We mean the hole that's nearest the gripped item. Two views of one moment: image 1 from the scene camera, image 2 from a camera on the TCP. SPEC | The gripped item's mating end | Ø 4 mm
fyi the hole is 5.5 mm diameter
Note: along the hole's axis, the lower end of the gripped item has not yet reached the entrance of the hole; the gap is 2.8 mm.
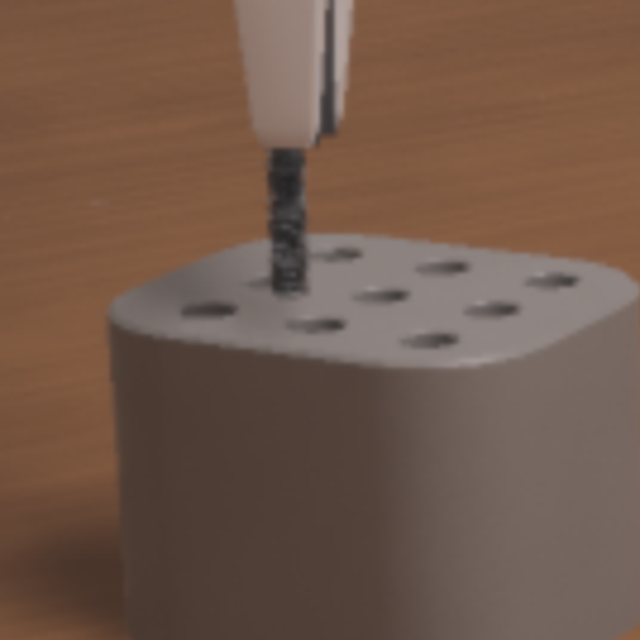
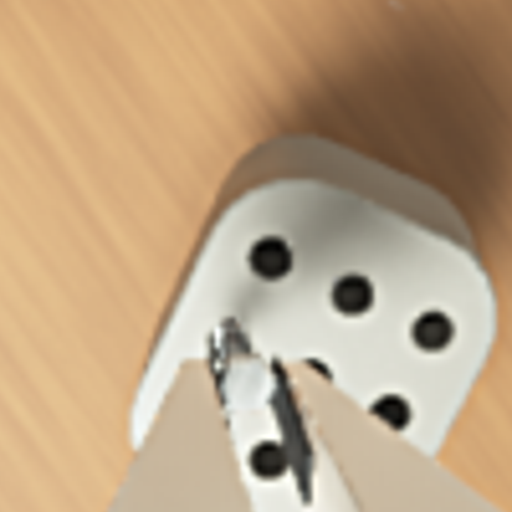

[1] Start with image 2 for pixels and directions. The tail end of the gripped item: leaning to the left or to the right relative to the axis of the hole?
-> Right
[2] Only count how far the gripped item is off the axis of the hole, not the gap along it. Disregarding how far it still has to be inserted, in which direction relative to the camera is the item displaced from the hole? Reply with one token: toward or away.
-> toward
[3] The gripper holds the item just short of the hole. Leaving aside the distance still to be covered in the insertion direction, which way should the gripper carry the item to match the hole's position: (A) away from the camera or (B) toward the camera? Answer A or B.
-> A
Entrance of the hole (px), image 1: (316, 324)
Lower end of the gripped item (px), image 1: (289, 295)
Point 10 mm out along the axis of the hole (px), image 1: (311, 220)
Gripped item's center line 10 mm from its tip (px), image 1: (286, 188)
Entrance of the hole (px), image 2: (229, 343)
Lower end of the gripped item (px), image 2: (230, 331)
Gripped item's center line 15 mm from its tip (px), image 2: (241, 369)
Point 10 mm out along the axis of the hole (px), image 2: (226, 367)
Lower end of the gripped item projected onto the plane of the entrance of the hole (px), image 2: (231, 325)
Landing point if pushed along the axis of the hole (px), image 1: (291, 323)
